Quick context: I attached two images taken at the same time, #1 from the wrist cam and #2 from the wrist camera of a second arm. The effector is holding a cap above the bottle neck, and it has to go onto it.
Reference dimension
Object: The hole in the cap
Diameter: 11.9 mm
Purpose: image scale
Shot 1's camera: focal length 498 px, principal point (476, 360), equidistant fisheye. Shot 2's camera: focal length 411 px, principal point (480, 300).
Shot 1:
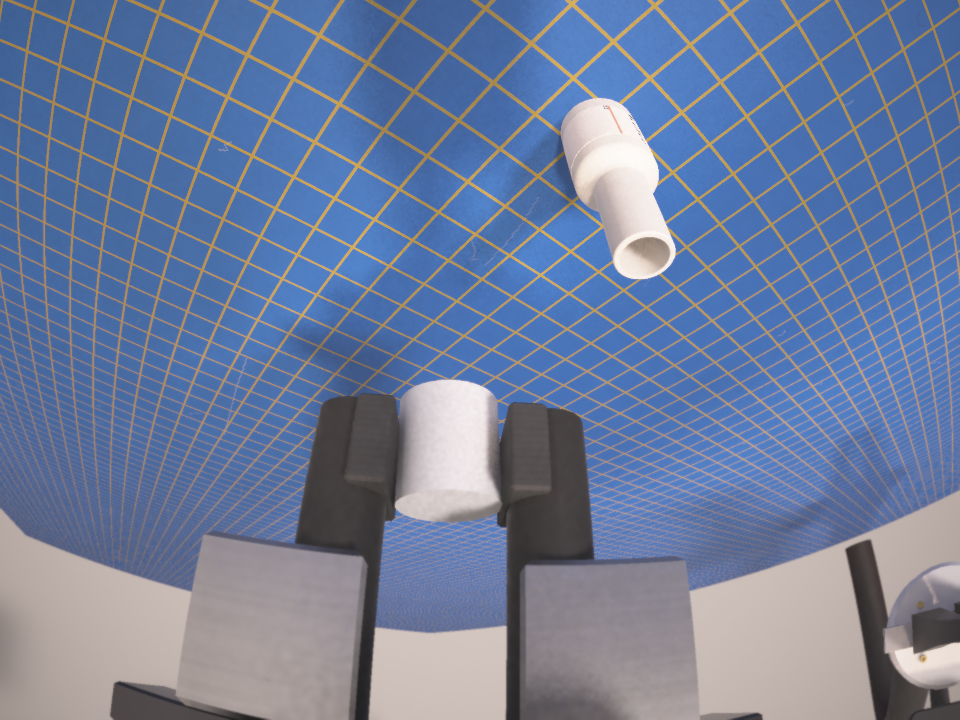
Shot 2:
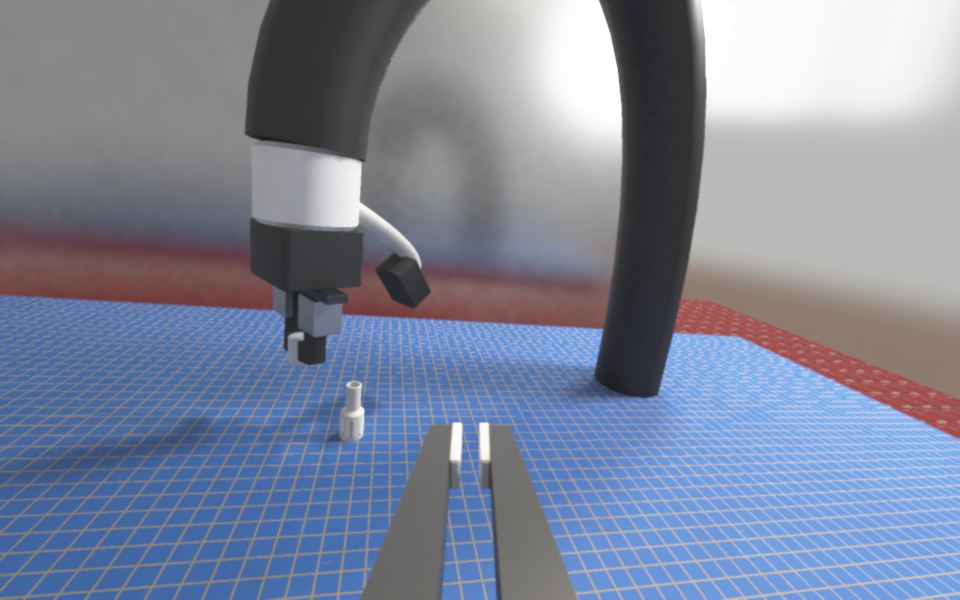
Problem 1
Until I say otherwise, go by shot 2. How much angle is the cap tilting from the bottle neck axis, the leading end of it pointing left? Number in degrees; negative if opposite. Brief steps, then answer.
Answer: Leading end at (301, 360)
10 mm back along its center line: (301, 348)
If it were straight, that would be at (301, 348)
The difference has a component of 0.1 px left
At about 1.53 px/mm, that's 0.1 / 1.53 = 0.1 mm
Its rear end leans asin(0.1 / 10) = 1° that way, so its leading end points right
Answer: -1
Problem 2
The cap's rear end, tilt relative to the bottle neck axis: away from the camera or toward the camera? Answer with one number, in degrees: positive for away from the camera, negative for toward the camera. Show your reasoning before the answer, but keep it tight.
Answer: Leading end at (301, 360)
10 mm back along its center line: (301, 348)
If it were straight, that would be at (301, 348)
The difference has a component of 0.2 px toward the camera
At about 0.57 px/mm, that's 0.2 / 0.57 = 0.4 mm
Its rear end leans asin(0.4 / 10) = 2° that way, so its leading end points away from the camera
Answer: -2
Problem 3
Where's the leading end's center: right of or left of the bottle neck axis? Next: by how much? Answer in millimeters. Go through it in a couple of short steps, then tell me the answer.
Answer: Leading end at (301, 360), bottle neck at (353, 384)
Gap along the axis ≈ 12.8 mm
Pushed straight on, it lands at (300, 377)
Its miss has a component of 53.4 px left
Scale that way ≈ 1.47 px/mm
Offset = 53.4 / 1.47 = 36.3 mm
Answer: 36.3 mm left
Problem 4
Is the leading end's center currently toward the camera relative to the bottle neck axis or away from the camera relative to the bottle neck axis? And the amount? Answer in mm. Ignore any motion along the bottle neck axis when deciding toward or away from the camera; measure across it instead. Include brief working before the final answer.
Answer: Shot 2: leading end at (301, 360), bottle neck at (353, 384)
Shot 1: leading end at (448, 404), bottle neck at (644, 257)
Let g be the gap along the axis, d the offset away from shot 2's camera, and s the offset to the right in shot 2
s ≈ -36.3 mm
In shot 2 it looks 17.0 mm out along the axis: 0.88 g + 0.47 d + 0.03 s = 17.0
In shot 1 it looks 13.2 mm out along the axis: 0.71 g - 0.61 d - 0.36 s = 13.2
Solving: g = 12.7 mm, d = 14.6 mm
Answer: 14.6 mm away
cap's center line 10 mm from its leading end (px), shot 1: (448, 457)
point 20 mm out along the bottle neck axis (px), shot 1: (676, 359)
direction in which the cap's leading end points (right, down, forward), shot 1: [-0.03, -0.82, 0.57]
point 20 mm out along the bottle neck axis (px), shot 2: (355, 359)
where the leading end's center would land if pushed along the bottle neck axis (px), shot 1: (450, 345)
